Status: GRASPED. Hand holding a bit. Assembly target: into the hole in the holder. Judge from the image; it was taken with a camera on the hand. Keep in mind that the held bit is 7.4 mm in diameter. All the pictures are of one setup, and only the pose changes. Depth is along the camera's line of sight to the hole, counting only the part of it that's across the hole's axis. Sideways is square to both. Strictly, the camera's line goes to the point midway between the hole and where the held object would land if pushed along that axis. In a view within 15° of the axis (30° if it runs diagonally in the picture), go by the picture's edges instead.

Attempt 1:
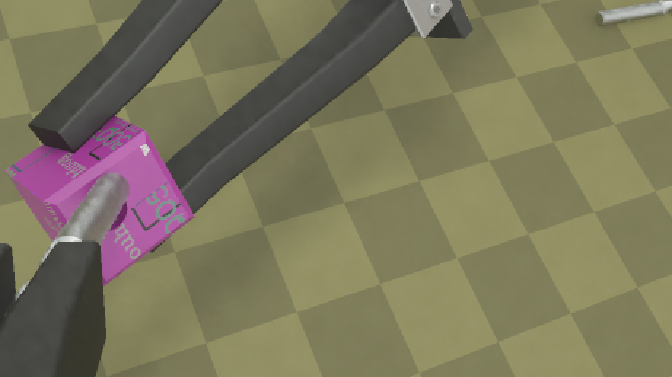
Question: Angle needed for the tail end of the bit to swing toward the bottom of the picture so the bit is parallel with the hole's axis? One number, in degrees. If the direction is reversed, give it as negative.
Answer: -1
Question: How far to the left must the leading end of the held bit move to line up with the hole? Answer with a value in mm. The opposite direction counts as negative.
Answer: -0.2
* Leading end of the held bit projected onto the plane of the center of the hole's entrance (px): [106, 183]
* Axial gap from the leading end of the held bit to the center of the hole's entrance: 4.0 mm

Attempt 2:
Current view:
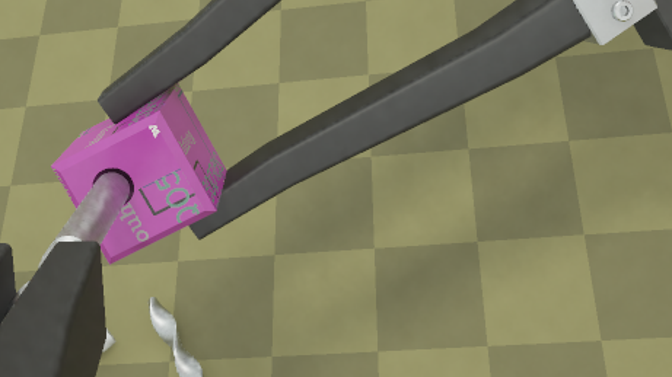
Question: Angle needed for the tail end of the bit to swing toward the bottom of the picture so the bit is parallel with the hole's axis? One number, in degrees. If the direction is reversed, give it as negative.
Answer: 0
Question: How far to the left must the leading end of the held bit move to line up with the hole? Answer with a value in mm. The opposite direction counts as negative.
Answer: 0.0
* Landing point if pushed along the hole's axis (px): [113, 187]
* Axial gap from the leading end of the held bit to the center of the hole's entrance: 0.1 mm

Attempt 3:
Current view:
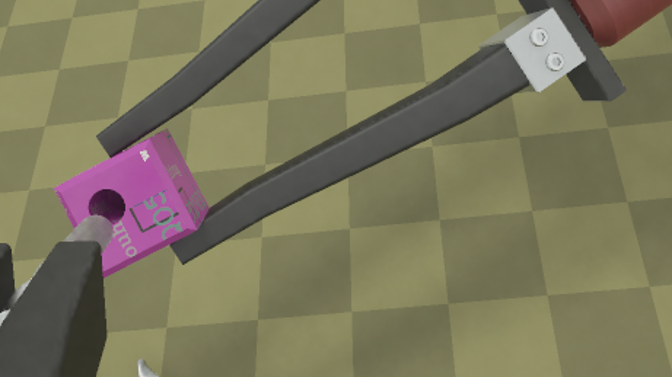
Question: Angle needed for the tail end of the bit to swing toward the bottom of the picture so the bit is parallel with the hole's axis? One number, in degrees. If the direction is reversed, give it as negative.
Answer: 0
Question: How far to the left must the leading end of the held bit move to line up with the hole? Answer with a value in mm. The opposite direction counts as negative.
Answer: 3.5
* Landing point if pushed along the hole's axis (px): [121, 209]
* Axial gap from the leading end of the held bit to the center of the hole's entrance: 26.3 mm

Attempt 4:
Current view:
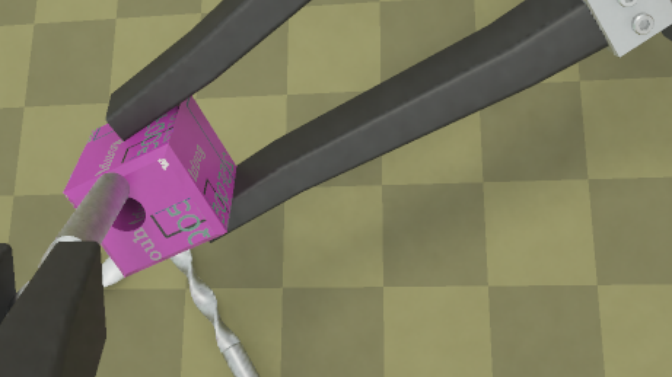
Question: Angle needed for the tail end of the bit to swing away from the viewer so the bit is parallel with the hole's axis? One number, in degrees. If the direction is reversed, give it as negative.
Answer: 12
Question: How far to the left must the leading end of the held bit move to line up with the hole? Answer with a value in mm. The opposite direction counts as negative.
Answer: -4.3
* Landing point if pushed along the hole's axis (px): [113, 186]
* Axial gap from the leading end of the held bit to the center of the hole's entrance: 0.8 mm

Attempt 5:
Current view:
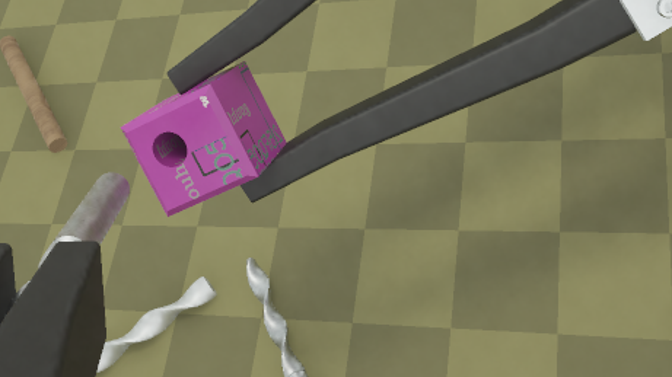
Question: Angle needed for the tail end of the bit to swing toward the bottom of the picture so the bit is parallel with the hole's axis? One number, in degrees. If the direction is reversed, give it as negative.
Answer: 1
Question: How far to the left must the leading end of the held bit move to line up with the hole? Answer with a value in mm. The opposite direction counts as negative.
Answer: -1.8
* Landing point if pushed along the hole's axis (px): [162, 149]
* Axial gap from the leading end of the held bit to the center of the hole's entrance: 28.5 mm

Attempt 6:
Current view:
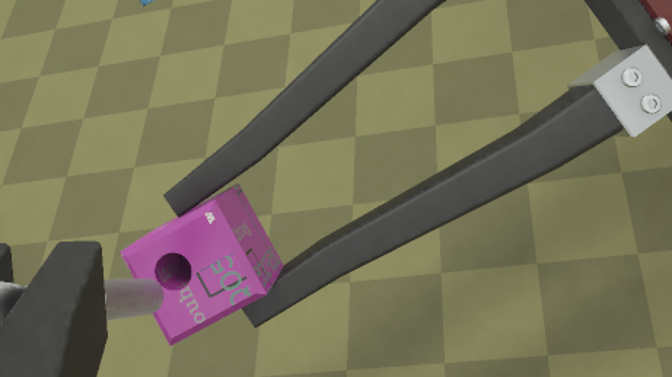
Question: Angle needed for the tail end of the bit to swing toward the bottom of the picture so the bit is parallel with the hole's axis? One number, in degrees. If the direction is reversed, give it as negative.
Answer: 13
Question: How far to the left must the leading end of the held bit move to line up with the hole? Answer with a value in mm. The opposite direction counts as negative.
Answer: 0.0
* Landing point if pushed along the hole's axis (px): [173, 273]
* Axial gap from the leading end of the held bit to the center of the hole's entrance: 20.6 mm

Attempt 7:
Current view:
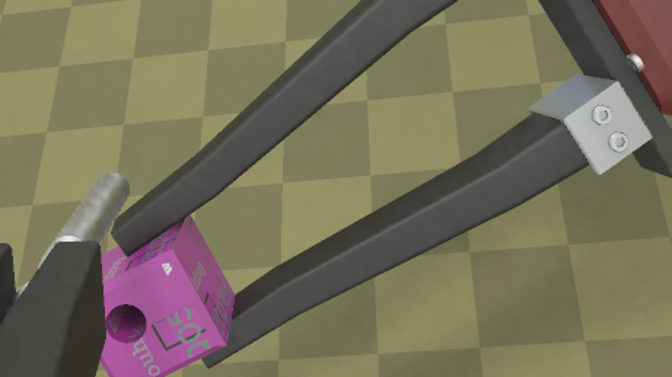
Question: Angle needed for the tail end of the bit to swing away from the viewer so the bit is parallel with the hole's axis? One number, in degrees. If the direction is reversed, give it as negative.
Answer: -3
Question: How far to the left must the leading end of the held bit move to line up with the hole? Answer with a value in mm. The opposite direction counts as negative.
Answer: -17.2
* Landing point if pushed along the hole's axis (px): [114, 186]
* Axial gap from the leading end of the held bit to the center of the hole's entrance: 1.0 mm

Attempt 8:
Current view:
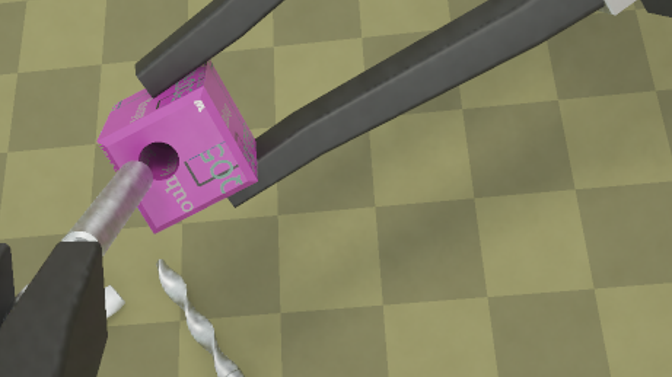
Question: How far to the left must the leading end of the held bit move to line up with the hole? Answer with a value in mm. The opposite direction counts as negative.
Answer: -3.7
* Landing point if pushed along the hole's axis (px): [139, 165]
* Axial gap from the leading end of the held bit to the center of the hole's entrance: 6.5 mm
